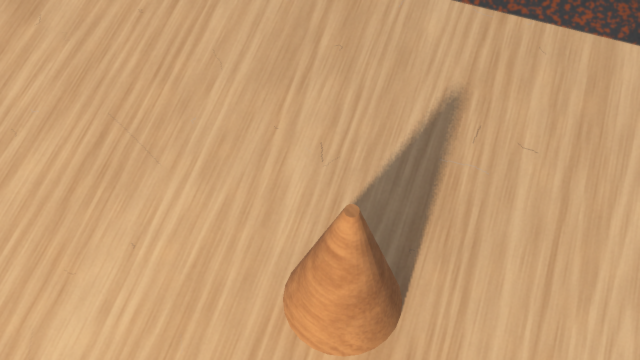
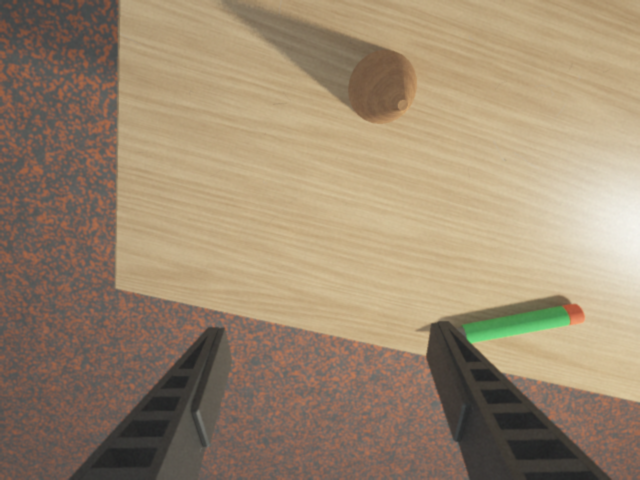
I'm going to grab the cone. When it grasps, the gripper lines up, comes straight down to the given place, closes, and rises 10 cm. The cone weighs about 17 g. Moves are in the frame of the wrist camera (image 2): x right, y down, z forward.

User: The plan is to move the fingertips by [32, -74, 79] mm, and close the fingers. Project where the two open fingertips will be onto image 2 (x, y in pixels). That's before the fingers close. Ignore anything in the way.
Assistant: [325, 166] and [443, 162]

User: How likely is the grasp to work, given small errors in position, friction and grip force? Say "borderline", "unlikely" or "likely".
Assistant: unlikely

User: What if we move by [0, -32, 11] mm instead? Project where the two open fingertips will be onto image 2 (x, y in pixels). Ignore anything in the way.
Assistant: [237, 246] and [418, 240]
